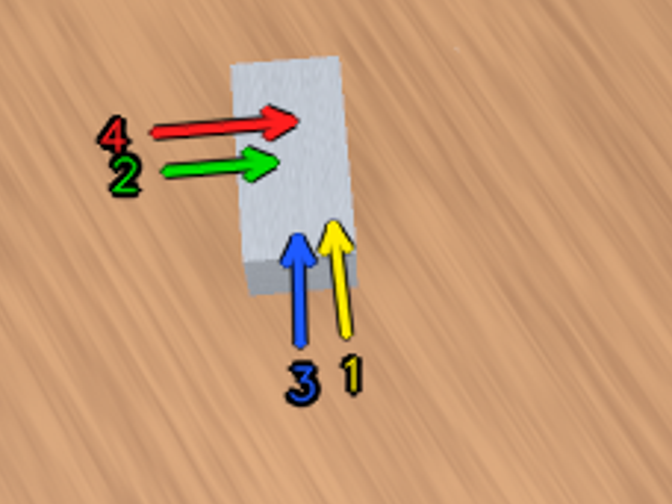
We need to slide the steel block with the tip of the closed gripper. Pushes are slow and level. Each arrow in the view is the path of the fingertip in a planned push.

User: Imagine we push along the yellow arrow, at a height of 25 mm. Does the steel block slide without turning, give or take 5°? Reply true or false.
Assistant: false
